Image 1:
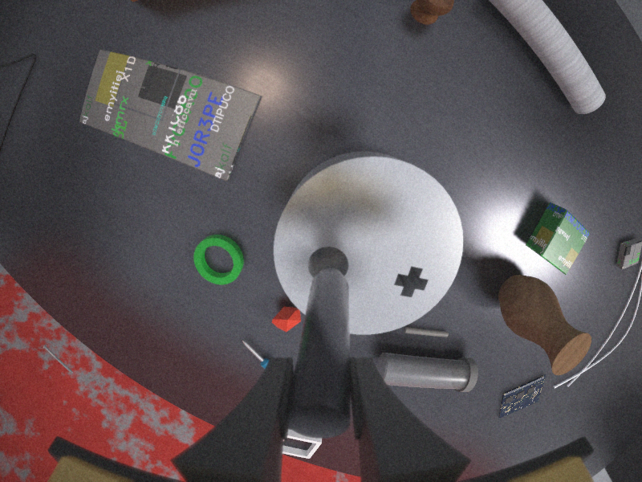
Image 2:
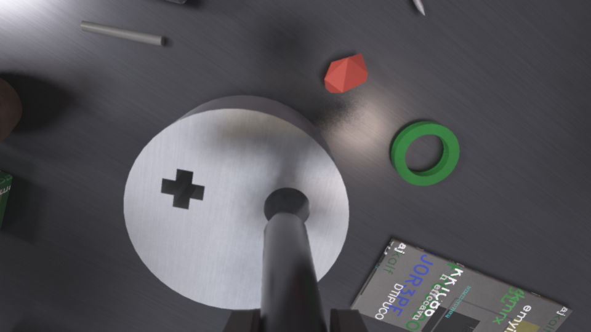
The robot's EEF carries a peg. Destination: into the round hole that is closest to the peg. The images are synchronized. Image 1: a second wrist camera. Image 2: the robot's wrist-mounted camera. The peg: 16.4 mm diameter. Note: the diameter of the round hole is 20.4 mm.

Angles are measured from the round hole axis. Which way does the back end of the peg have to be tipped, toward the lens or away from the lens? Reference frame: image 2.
Away from the lens

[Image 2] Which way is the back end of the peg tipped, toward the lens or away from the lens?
Toward the lens

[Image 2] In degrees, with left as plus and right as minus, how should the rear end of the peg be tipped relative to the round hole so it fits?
+3°

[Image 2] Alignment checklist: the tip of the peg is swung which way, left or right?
left

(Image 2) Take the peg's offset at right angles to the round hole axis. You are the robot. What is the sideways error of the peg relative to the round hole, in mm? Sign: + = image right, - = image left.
-1 mm

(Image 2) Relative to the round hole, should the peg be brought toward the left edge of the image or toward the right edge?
It should be brought toward the right edge.

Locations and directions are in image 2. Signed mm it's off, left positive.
1 mm
